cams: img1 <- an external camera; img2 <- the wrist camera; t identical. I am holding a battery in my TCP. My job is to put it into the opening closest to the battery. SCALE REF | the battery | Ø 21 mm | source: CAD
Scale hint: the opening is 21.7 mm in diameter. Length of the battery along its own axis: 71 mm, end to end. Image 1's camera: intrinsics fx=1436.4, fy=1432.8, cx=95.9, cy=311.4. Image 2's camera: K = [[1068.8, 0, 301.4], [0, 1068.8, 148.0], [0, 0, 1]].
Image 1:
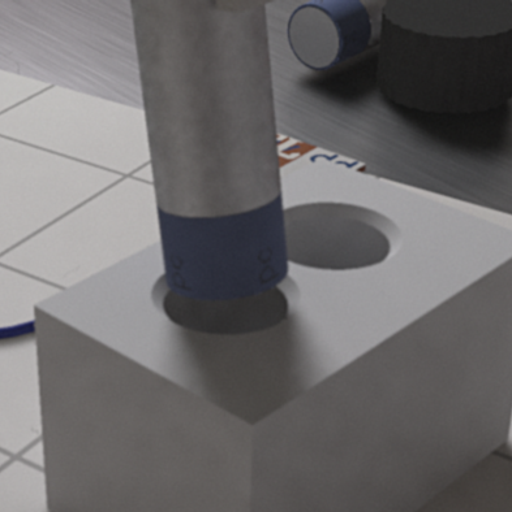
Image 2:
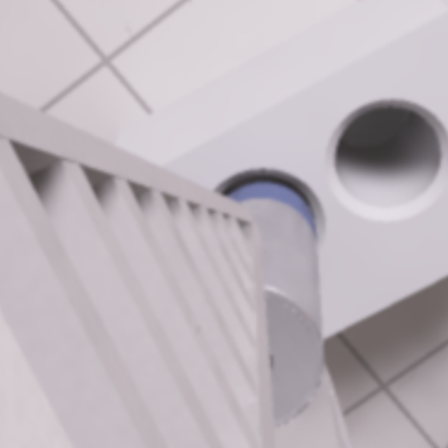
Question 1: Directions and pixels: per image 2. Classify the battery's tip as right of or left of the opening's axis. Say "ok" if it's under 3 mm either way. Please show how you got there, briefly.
Tip at (263, 234), opening at (262, 228)
Gap along the axis ≈ 3.5 mm
Pushed straight in, it lands at (263, 227)
Its miss has a component of 1.2 px right
Scale that way ≈ 4.98 px/mm
Offset = 1.2 / 4.98 = 0.2 mm
So: ok
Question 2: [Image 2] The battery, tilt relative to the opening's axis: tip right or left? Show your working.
Tip at (263, 234)
10 mm back along its center line: (262, 247)
If it were straight, that would be at (265, 255)
The difference has a component of 2.8 px left
At about 5.3 px/mm, that's 2.8 / 5.3 = 0.5 mm
Its tail end leans asin(0.5 / 10) = 3° that way, so its tip points right
So: right
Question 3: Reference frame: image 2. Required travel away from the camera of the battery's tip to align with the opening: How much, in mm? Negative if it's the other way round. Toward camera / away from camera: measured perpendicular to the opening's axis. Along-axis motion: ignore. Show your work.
Image 2: tip at (263, 234), opening at (262, 228)
Image 1: tip at (227, 276), opening at (225, 294)
Let g be the gap along the axis, d the offset away from image 2's camera, and s the offset to the right in image 2
s ≈ 0.2 mm
In image 2 it looks 1.3 mm out along the axis: 0.39 g + 0.92 d = 1.3
In image 1 it looks 3.0 mm out along the axis: 0.85 g - 0.48 d + 0.21 s = 3.0
Solving: g = 3.5 mm, d = -0.1 mm
So: 0.1
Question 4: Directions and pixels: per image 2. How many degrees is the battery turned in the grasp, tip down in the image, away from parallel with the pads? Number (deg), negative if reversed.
0
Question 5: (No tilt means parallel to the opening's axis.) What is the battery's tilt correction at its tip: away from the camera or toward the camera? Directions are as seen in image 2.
The tip needs 10° toward the camera.
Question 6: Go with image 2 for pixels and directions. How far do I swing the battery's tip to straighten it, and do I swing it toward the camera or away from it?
10°, toward the camera
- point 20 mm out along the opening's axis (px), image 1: (227, 190)
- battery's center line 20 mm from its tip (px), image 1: (215, 166)
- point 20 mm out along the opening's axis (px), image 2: (265, 270)
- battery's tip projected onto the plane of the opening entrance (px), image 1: (226, 293)
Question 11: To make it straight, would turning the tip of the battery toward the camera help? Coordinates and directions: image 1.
No
